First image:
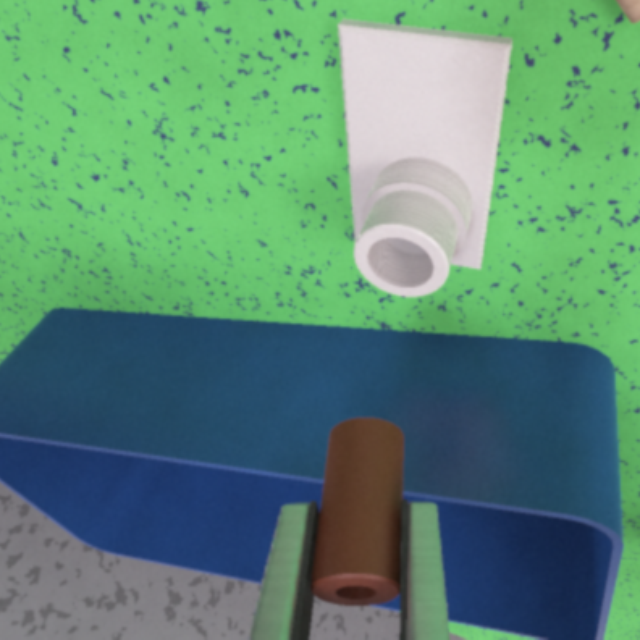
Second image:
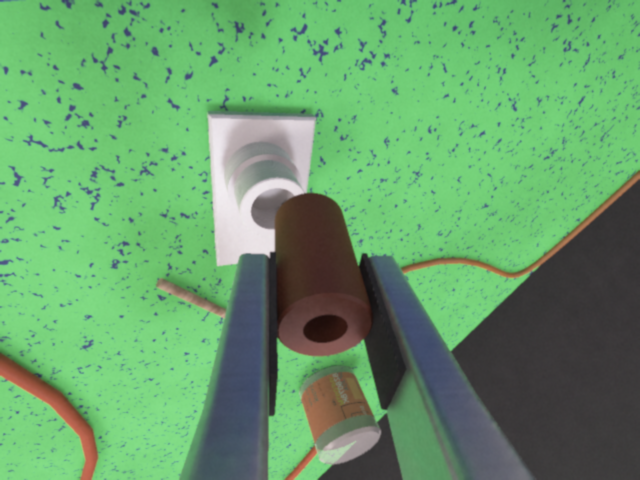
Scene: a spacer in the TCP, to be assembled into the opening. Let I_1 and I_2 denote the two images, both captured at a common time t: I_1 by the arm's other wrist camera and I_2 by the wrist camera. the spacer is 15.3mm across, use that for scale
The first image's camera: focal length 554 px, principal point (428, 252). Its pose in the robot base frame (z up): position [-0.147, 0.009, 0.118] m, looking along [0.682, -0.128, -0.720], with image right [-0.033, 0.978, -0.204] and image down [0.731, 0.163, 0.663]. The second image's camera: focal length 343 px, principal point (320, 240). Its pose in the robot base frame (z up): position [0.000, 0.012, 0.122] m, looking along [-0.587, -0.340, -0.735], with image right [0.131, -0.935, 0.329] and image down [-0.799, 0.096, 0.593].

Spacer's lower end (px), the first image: (366, 437)
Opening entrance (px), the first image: (400, 263)
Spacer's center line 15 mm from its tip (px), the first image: (361, 511)
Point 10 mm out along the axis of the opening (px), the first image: (389, 295)
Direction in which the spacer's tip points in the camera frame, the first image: [-0.02, -0.67, 0.74]
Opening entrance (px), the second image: (275, 209)
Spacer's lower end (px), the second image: (309, 223)
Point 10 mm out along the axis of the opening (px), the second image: (282, 227)
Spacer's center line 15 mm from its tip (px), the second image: (316, 269)
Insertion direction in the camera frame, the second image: [-0.33, -0.59, 0.73]
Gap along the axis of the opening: 33.9 mm
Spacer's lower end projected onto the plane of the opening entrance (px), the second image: (273, 158)
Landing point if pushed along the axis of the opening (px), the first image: (405, 315)
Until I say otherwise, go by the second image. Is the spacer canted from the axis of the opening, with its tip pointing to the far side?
Yes
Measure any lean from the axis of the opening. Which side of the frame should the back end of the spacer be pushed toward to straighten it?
Right
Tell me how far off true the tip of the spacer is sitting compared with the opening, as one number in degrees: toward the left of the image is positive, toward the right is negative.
-12°
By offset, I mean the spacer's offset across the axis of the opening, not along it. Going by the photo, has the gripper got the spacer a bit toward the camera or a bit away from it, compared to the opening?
A bit toward the camera, 16.5 mm.
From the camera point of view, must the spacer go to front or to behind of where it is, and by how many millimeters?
To behind, 16.5 mm
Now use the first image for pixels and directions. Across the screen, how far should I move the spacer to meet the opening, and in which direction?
5.1 mm to the left
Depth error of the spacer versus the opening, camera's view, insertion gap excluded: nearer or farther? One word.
farther
